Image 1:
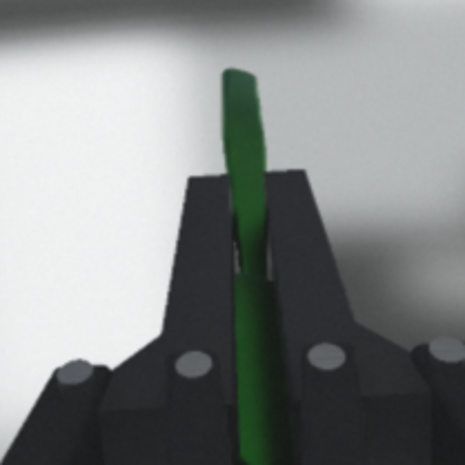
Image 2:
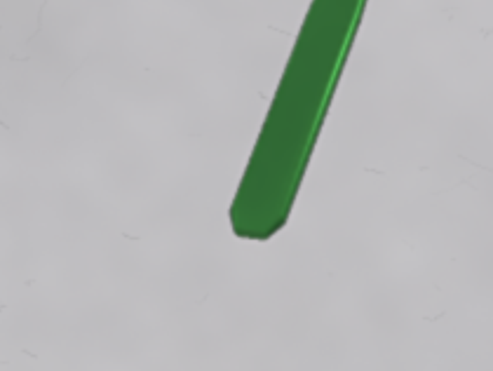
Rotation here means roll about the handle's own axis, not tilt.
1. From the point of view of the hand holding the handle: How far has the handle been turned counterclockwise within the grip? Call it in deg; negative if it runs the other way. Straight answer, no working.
-19
